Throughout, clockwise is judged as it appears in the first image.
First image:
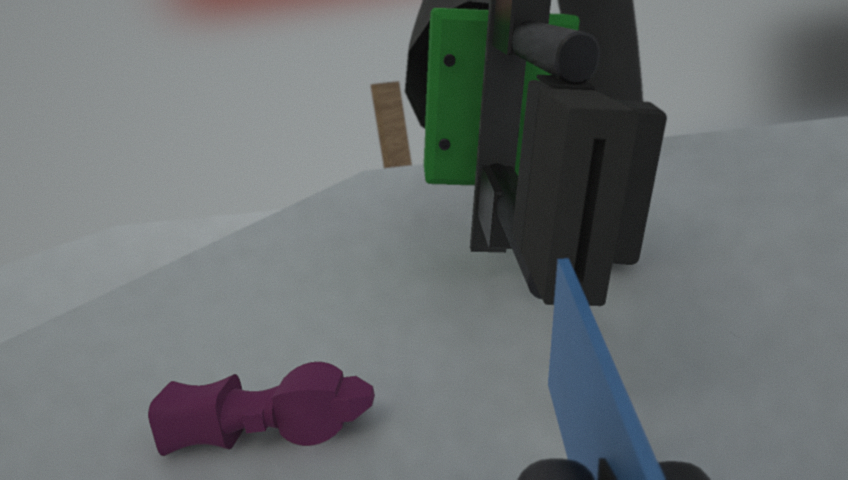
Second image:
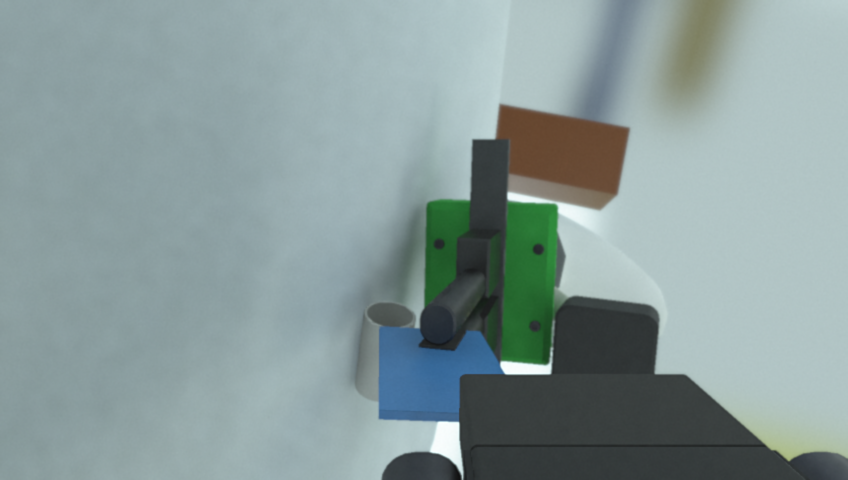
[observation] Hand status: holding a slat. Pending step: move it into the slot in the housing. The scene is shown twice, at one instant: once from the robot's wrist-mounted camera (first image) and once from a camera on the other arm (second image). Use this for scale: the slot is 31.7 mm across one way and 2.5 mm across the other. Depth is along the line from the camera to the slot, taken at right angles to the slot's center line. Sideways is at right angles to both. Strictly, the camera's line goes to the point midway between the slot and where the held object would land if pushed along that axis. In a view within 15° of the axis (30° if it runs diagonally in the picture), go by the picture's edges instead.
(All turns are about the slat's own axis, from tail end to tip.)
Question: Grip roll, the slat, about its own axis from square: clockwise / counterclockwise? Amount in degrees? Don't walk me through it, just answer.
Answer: counterclockwise, 3°
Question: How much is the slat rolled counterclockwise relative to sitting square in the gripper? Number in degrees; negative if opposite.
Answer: +3
